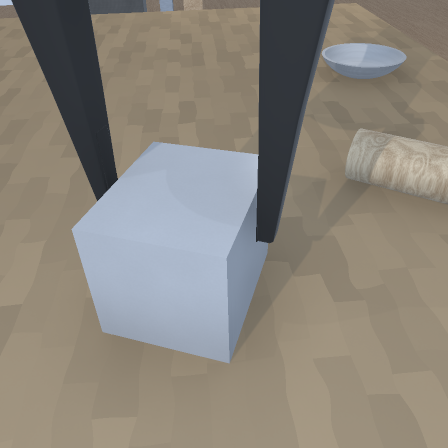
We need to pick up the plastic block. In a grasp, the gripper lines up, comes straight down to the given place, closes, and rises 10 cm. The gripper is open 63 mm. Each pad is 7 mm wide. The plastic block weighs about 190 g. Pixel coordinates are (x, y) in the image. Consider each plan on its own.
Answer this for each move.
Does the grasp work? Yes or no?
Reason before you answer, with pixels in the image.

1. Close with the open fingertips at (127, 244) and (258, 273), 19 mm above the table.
Way in: clear.
The fingers overlap it by 37 mm from their tips.
Width at the pads: 56 mm
Once gripped, the pads press on it head-on.
Weight: about 190 g
Center of mass: (188, 243), 1 mm horizontally from the middle of where it's gripped
The pads can hold that.
Answer: Yes

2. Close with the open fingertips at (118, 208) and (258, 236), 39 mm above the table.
Way in: clear.
The fingers overlap it by 16 mm from their tips.
Width at the pads: 56 mm
Once gripped, the pads press on it head-on.
Weight: about 190 g
Center of mass: (188, 243), 2 mm horizontally from the middle of where it's gripped
The pads can hold that.
Answer: Yes

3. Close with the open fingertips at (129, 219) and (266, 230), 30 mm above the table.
Way in: clear.
The fingers overlap it by 26 mm from their tips.
Width at the pads: 57 mm
Once gripped, the pads press on it about 5° from head-on.
Weight: about 190 g
Center of mass: (188, 243), 11 mm horizontally from the middle of where it's gripped
The pads can hold that.
Answer: Yes
